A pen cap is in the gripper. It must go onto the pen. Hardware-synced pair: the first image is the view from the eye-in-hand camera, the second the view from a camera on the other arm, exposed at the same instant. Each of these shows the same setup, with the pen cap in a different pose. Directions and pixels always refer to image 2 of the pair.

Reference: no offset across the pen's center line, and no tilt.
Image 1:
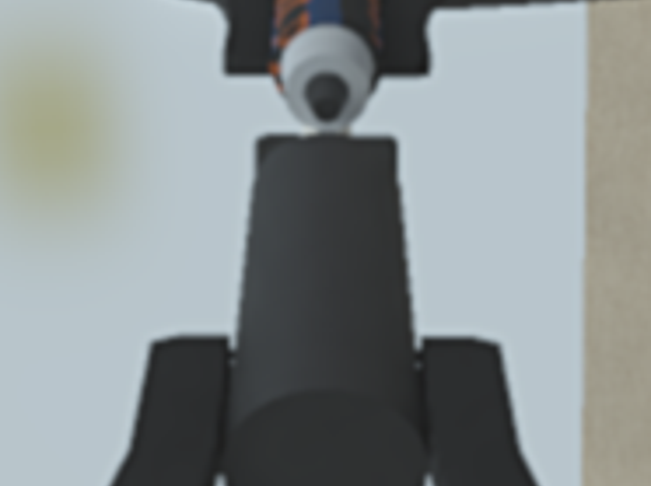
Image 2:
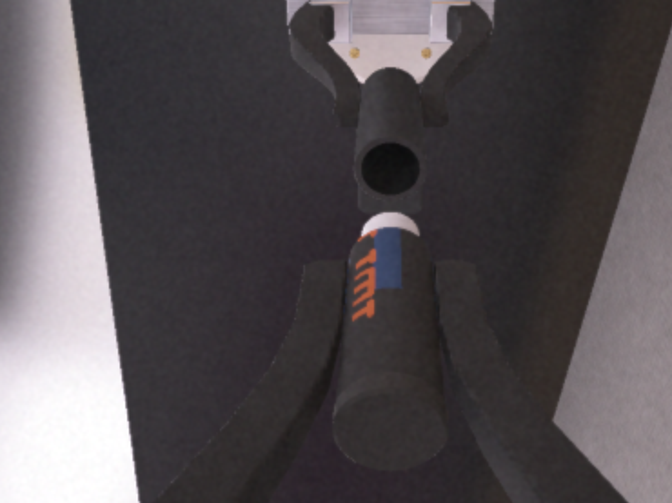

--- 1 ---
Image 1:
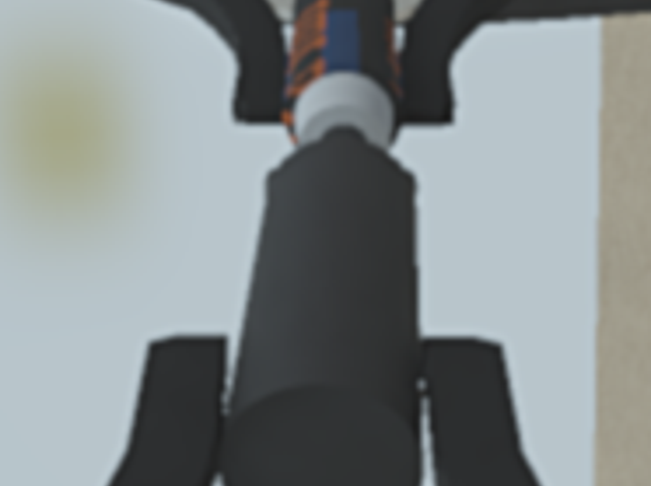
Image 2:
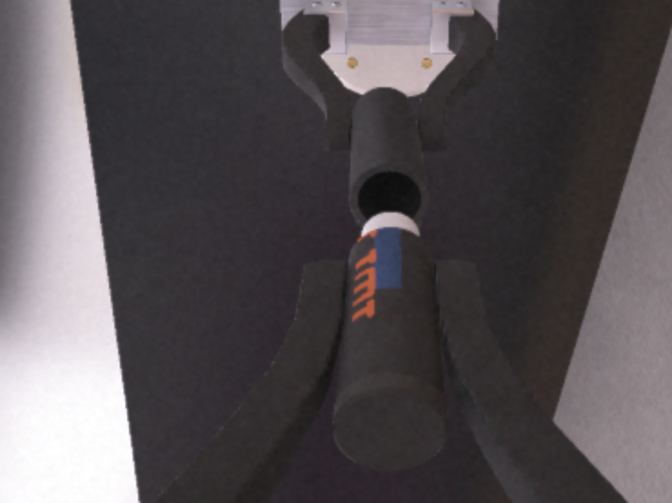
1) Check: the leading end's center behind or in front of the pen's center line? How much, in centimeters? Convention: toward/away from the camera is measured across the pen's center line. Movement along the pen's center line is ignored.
0.0 cm
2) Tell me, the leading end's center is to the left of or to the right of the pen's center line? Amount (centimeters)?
0.0 cm
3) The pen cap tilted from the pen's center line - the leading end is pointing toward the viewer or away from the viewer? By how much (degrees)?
toward, 1 degree
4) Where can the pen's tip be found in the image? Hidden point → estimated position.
(390, 222)
